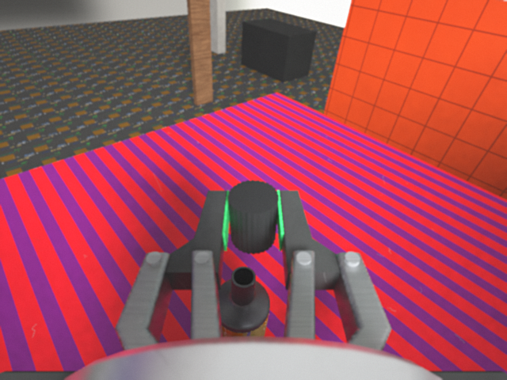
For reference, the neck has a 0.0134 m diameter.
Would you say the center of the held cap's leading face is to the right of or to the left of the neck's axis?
Right

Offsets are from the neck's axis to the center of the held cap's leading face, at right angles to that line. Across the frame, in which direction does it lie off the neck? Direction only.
right
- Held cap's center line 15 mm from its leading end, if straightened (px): [255, 212]
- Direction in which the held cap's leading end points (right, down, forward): [0.00, 0.75, 0.66]
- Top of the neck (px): [243, 276]
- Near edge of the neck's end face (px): [242, 287]
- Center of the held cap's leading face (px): [253, 236]
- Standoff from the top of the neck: 37.8 mm

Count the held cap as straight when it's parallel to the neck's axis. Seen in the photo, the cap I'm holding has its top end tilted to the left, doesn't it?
Yes

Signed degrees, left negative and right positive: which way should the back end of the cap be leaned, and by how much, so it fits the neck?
+4°
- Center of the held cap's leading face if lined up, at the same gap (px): [247, 229]

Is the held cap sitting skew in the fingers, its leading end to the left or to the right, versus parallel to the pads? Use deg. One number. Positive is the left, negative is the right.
0
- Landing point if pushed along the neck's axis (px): [248, 282]

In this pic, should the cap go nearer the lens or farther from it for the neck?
Farther
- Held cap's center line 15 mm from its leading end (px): [253, 212]
